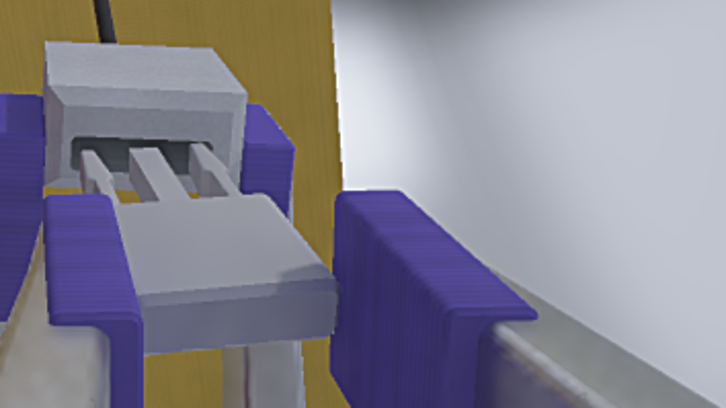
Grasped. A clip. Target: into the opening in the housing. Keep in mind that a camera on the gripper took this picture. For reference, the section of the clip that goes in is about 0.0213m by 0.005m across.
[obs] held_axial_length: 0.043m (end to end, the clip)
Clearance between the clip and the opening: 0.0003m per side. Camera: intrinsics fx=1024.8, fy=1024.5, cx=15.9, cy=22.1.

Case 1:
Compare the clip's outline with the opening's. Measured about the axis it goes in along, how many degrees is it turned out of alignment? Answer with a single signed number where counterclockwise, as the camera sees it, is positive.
+3.4 degrees
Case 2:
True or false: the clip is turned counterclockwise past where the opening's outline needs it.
True
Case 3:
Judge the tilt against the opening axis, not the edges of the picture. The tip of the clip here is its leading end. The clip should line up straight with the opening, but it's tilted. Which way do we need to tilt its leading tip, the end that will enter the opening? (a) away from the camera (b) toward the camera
a
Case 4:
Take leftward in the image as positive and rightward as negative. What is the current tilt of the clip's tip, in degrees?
6.1°
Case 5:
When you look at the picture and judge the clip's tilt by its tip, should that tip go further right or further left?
The tip should go further right.
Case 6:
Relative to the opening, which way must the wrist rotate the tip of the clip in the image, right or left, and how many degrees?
Right, 6.1 degrees
